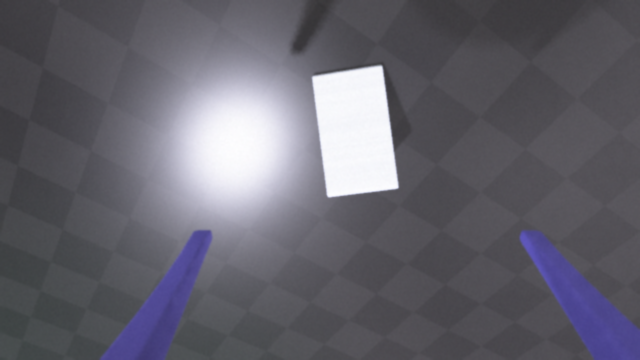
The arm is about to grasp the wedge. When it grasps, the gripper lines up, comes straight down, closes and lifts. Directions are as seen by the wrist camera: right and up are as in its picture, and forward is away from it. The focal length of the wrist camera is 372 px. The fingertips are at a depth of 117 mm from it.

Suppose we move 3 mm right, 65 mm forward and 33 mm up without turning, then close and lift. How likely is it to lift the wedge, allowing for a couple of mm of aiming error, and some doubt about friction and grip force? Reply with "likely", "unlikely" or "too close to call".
likely
